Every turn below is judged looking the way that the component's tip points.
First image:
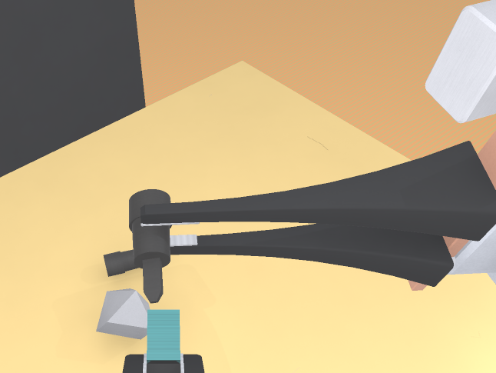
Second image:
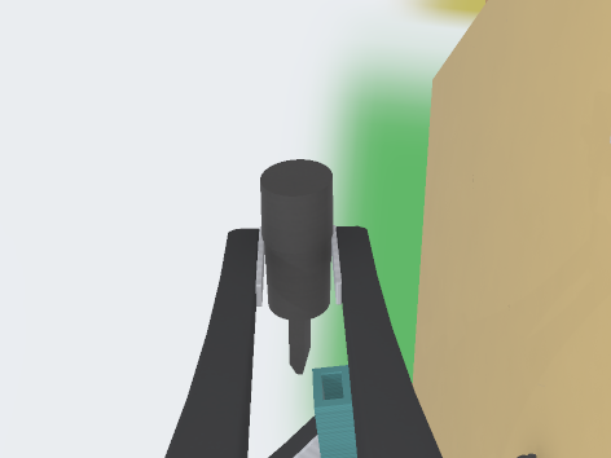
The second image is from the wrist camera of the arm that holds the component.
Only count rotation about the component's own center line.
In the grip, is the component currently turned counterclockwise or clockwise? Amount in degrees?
Clockwise, 12°
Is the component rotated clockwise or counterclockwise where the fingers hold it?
Clockwise
